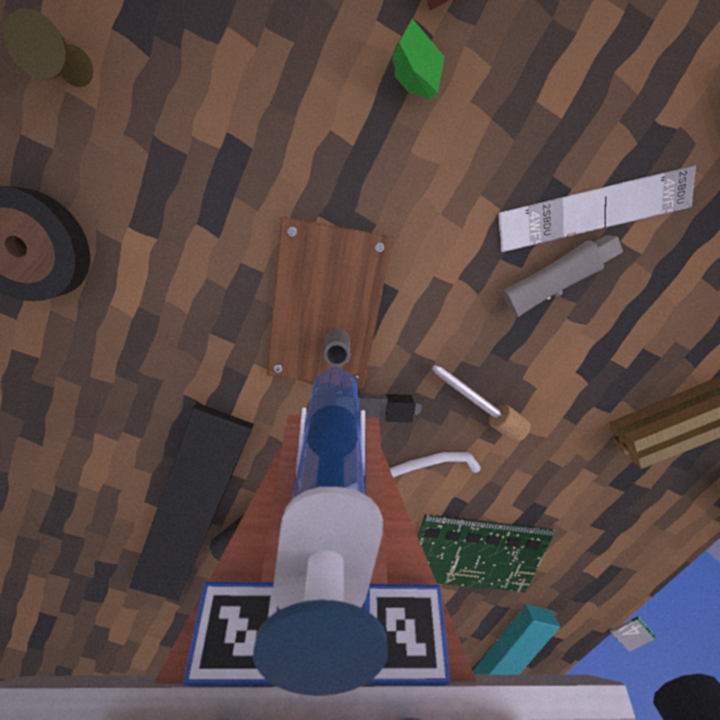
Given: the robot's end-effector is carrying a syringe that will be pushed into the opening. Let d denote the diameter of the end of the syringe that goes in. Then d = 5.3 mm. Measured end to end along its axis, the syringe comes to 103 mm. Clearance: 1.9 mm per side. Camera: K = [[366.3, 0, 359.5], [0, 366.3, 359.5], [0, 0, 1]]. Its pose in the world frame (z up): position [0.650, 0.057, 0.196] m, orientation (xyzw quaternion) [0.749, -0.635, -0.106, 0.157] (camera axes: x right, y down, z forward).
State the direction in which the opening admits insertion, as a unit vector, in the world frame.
[0.00, 0.00, -1.00]
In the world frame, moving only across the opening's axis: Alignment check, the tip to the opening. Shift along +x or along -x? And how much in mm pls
0 mm
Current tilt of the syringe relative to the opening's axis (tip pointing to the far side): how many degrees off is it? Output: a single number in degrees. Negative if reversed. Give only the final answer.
0
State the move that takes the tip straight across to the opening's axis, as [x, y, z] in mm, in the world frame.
[0.0, 0.0, 0.0]
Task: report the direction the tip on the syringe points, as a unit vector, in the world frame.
[0.00, 0.00, -1.00]
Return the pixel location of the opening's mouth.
[336, 354]
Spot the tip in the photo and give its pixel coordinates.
[336, 370]
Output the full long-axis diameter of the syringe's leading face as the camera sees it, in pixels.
10 px
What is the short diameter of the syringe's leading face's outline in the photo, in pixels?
9 px
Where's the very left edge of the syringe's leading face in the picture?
[330, 370]
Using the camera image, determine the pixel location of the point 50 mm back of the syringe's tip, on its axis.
[332, 442]
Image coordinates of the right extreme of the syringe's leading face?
[341, 371]
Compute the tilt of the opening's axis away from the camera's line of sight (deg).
21 deg
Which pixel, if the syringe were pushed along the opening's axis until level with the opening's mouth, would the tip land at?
[336, 354]
